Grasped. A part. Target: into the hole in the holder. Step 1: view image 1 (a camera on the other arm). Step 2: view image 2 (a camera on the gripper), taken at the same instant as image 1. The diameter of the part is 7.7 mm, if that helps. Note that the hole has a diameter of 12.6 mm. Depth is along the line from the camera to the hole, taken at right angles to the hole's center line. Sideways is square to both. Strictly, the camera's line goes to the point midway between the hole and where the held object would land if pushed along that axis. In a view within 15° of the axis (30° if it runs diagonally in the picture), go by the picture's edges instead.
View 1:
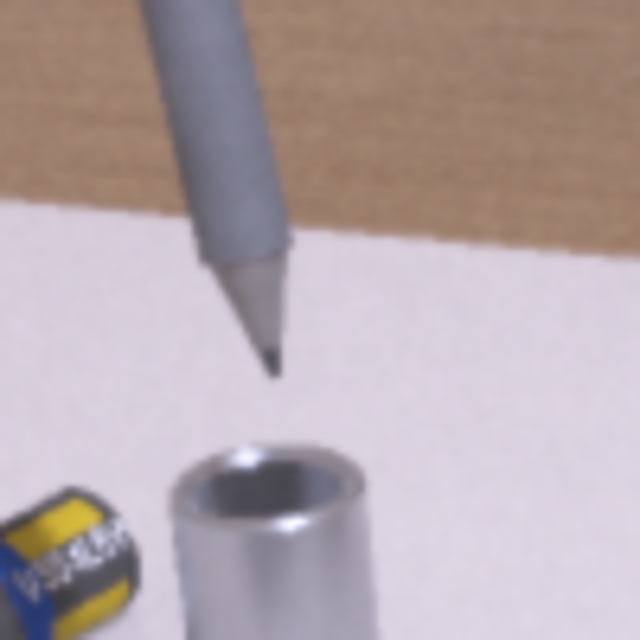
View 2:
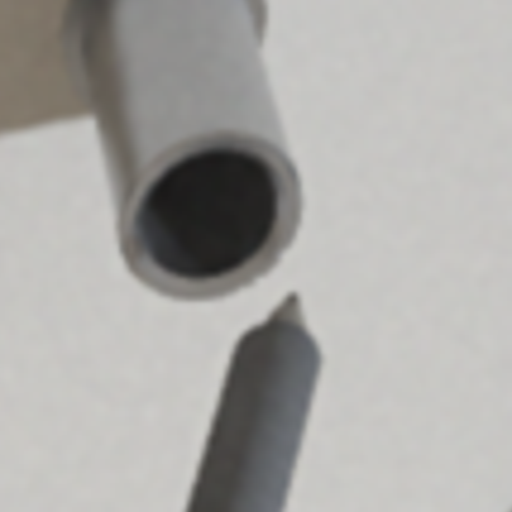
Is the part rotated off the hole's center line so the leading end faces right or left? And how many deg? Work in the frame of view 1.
Right, 7°
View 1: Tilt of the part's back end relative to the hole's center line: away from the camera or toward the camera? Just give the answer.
Away
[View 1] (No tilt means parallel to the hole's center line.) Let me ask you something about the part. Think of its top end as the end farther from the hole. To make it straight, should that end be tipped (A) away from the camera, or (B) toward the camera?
B
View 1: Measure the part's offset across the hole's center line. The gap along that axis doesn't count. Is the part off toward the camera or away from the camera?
toward the camera
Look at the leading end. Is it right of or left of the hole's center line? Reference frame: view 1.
Right
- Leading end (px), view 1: [275, 378]
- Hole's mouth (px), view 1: [266, 482]
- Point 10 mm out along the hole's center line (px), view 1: [255, 372]
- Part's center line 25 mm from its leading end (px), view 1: [203, 62]
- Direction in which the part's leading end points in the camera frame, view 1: [0.21, 0.94, 0.28]
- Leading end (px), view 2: [294, 295]
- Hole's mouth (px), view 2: [210, 221]
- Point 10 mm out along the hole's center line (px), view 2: [225, 282]
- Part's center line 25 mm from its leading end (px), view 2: [246, 468]
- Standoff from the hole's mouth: 12 mm
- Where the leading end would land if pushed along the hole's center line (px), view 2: [274, 224]
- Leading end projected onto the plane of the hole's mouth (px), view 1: [289, 509]
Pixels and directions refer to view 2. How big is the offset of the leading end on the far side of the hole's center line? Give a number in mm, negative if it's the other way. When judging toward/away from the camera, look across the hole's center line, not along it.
+3
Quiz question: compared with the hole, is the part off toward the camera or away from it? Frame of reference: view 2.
Away from it
